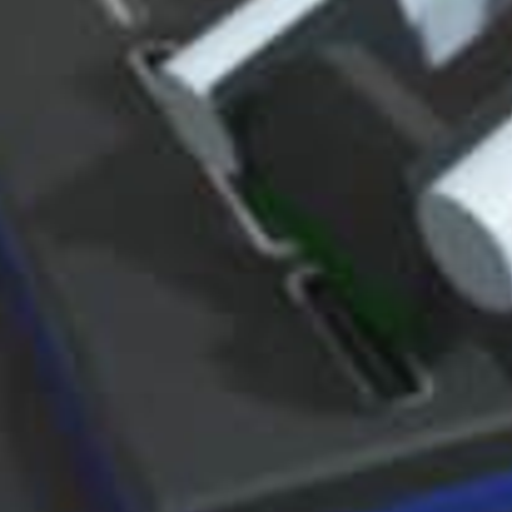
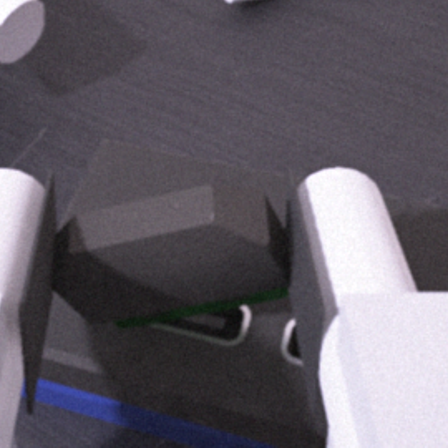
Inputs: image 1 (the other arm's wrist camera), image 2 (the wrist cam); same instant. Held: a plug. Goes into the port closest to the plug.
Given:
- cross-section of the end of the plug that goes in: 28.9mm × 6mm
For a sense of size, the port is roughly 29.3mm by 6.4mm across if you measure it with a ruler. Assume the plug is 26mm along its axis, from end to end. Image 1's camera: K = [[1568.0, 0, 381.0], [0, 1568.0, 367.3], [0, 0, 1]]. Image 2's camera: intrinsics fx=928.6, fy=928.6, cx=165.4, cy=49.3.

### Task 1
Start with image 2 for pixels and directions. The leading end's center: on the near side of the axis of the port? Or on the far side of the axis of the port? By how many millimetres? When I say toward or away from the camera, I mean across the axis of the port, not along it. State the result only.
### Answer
3 mm to the near side
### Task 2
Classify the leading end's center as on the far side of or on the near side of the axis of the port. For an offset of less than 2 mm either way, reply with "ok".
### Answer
near side
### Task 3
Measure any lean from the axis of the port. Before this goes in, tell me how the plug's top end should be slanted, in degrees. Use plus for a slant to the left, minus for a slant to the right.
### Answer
-17°
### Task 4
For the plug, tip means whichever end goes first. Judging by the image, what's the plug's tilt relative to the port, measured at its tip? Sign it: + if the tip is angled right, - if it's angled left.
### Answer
17°
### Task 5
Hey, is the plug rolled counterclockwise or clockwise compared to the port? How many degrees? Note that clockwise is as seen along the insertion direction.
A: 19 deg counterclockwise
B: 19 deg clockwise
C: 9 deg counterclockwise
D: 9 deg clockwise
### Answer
A
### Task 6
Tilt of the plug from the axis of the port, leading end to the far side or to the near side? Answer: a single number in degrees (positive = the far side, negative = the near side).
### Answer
6
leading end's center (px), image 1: (332, 262)
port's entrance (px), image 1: (357, 332)
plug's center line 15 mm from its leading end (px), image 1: (365, 169)
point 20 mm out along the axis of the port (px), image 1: (356, 191)
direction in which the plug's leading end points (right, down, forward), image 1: [-0.29, 0.69, 0.66]
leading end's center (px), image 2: (201, 296)
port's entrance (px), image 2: (155, 304)
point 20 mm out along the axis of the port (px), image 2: (143, 227)
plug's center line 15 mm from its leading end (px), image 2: (167, 253)
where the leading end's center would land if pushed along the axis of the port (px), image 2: (203, 316)
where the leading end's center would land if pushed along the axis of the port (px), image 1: (333, 298)
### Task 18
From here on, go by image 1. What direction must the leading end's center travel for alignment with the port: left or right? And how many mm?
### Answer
3 mm right
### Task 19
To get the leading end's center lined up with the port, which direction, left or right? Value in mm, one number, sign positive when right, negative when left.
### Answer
3
